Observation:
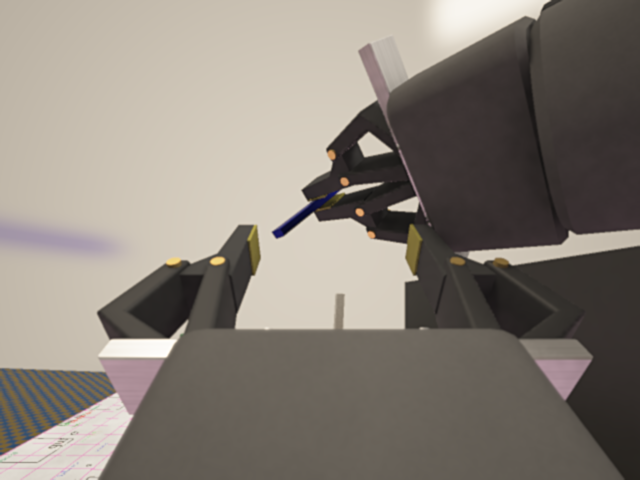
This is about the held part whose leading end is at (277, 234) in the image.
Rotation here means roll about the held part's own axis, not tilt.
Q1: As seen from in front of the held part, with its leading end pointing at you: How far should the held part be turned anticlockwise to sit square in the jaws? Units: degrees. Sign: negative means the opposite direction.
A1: -6
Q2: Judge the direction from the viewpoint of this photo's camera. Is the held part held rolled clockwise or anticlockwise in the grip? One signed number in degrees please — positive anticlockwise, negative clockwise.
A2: 6
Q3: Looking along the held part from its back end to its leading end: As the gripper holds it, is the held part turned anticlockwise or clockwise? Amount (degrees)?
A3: clockwise, 6 deg
